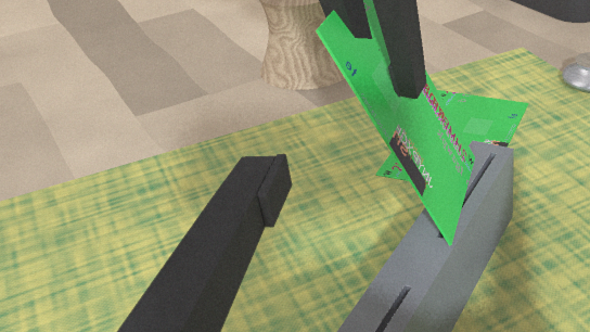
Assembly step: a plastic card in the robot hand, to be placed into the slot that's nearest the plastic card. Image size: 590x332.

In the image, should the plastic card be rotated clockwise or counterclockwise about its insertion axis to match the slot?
clockwise
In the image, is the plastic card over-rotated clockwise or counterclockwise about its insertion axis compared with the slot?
counterclockwise
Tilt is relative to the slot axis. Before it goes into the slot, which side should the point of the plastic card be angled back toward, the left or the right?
It should be angled back toward the left.
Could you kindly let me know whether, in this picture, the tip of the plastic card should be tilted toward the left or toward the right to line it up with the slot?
The tip should be tilted toward the left.
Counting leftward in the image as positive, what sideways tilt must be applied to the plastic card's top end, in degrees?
-25°
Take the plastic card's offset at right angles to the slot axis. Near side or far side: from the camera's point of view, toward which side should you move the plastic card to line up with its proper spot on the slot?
Far side
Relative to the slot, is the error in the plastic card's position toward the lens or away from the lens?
Toward the lens
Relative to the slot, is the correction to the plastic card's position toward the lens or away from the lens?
Away from the lens
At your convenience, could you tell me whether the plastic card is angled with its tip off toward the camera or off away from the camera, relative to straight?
Toward
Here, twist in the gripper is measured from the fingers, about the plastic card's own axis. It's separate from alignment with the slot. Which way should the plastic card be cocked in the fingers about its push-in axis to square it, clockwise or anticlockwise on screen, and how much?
clockwise, 14°
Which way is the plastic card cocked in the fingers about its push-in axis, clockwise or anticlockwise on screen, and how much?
anticlockwise, 14°
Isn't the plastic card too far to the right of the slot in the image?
No
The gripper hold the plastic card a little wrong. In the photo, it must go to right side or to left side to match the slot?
Right side
